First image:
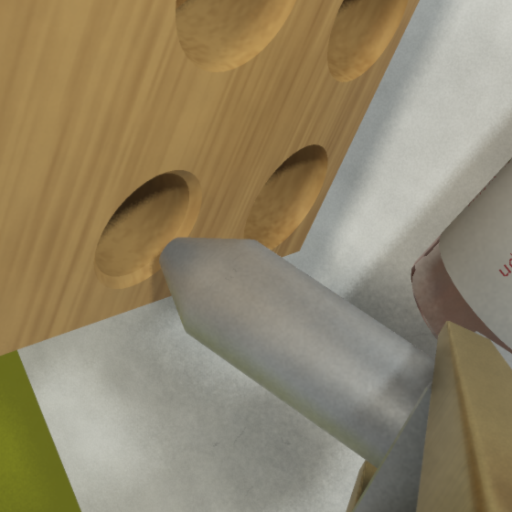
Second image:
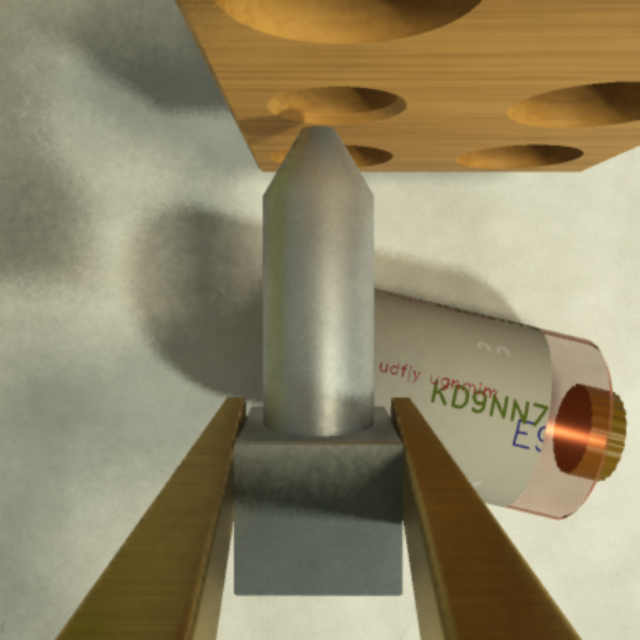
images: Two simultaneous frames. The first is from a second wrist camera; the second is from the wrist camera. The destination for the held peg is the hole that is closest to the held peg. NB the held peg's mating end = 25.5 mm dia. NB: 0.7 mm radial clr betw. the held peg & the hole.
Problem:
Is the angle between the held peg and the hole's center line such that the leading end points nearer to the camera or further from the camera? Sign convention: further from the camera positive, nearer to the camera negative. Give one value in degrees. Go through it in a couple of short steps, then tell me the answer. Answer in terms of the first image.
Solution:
If it were straight, the held peg would be seen about 62° from end-on
It's seen about 64° from end-on
Its rear end leans 64 - 62 = 2° further from the camera, so its leading end points nearer to the camera
Answer: -2

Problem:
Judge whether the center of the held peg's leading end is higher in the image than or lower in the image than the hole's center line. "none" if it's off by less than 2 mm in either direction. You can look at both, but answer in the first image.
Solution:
none

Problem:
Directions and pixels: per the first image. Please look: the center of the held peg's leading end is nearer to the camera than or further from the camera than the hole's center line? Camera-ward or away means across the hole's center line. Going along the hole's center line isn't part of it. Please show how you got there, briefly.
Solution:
The first image: leading end at (171, 251), hole at (151, 230)
The second image: leading end at (318, 129), hole at (336, 107)
Let g be the gap along the axis, d the offset away from the first image's camera, and s the offset downward in the first image
s ≈ 1.2 mm
In the first image it looks 6.3 mm out along the axis: 0.87 g + 0.5 d = 6.3
In the second image it looks -4.2 mm across the axis (right is positive): -0.55 d - 0.84 s = -4.2
Solving: g = 3.9 mm, d = 5.8 mm
Answer: further

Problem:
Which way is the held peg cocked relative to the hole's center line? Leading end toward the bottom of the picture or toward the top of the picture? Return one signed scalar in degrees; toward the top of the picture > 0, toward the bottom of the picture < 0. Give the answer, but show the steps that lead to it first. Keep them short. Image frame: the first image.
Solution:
Leading end at (171, 251)
50 mm back along its center line: (349, 373)
If it were straight, that would be at (346, 376)
The difference has a component of 4.6 px toward the top of the picture
At about 4.75 px/mm, that's 4.6 / 4.75 = 1.0 mm
Its rear end leans asin(1.0 / 50) = 1° that way, so its leading end points toward the bottom of the picture
Answer: -1
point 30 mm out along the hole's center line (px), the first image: (255, 304)
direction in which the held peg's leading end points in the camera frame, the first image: [-0.83, -0.53, 0.18]
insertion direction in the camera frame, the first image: [-0.82, -0.54, 0.21]
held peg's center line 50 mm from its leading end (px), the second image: (318, 348)
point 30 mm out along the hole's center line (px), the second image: (336, 242)
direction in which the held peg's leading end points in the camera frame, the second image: [0.00, -1.00, -0.02]
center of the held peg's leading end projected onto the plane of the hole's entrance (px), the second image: (318, 112)
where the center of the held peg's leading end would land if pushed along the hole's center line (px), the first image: (158, 242)
